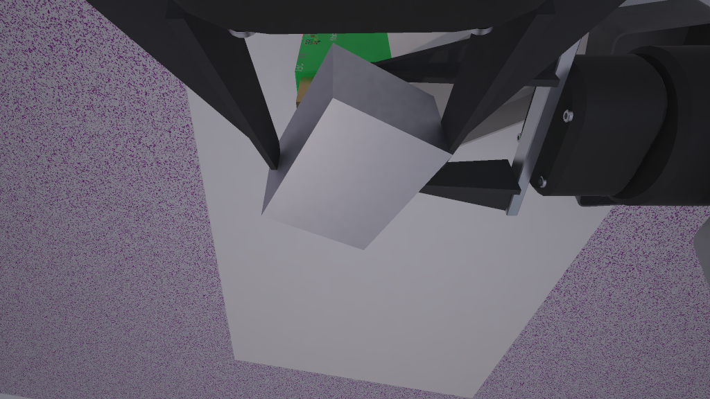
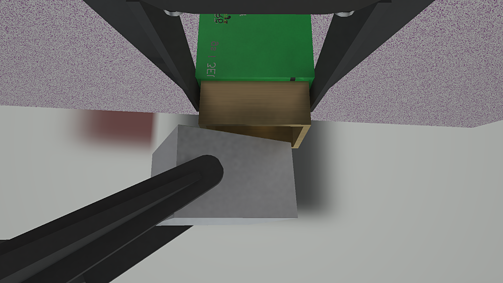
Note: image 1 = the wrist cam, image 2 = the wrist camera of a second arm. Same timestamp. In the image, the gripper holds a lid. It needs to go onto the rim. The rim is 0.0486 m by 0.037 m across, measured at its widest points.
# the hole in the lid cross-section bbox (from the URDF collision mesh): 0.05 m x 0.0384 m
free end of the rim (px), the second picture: (254, 137)
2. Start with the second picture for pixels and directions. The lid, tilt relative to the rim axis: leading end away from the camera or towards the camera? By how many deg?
away, 2 deg
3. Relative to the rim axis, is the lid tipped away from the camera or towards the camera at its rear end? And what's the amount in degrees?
towards, 2 deg
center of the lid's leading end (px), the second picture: (219, 147)
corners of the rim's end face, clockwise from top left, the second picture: (198, 124), (311, 124), (297, 148), (209, 147)
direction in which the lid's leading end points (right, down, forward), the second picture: [-0.04, -0.94, 0.33]
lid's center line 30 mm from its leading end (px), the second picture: (220, 211)
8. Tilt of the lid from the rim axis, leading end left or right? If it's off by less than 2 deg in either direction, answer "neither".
left
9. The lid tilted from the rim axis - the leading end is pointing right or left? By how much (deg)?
left, 3 deg
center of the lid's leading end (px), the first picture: (348, 126)
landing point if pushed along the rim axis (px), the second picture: (220, 136)
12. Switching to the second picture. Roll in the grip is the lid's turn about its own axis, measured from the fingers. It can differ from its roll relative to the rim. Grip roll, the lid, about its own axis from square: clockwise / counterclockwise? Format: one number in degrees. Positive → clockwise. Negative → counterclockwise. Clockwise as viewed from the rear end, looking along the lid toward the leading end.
30
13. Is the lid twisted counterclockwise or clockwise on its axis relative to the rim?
clockwise
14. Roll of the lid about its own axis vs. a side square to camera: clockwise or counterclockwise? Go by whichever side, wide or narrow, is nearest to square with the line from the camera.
clockwise
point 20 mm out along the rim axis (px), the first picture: (344, 182)
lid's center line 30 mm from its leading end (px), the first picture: (350, 178)
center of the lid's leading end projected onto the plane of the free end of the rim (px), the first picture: (348, 118)
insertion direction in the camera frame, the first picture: [0.00, -0.67, 0.74]
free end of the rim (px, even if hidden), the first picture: (345, 152)
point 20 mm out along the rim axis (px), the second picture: (254, 178)
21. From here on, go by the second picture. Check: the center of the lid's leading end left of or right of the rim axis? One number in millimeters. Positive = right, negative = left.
-17
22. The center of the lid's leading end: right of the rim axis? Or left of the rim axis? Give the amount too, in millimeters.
left, 17 mm
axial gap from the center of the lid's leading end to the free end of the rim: 6 mm
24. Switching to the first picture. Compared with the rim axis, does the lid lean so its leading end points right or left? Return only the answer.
left
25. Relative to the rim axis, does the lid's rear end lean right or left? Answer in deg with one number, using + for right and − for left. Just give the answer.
2
